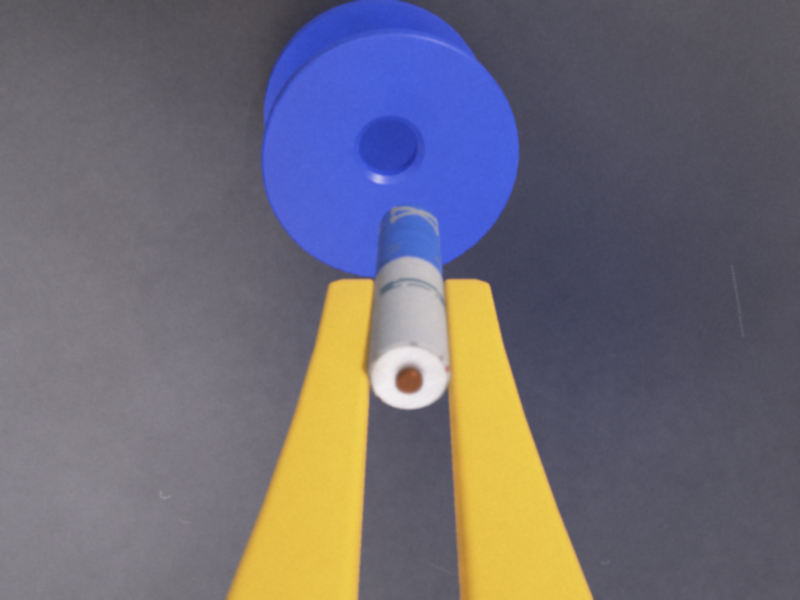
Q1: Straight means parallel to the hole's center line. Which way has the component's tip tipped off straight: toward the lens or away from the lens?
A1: Away from the lens, by 3.4°.
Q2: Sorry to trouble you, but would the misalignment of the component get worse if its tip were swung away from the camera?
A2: Yes
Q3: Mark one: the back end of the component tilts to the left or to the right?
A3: left
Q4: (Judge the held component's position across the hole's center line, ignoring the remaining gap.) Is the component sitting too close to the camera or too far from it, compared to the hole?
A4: Too far
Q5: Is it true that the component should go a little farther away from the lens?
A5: No
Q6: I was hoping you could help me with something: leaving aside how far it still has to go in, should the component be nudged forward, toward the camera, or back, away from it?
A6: forward
